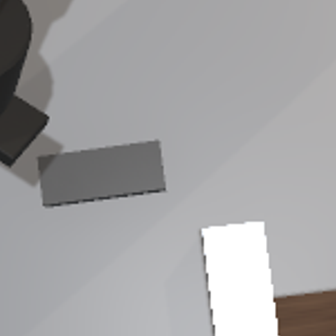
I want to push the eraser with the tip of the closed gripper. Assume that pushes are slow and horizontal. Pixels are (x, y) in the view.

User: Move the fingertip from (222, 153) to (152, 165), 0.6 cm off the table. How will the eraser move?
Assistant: It slides along with almost no turn.
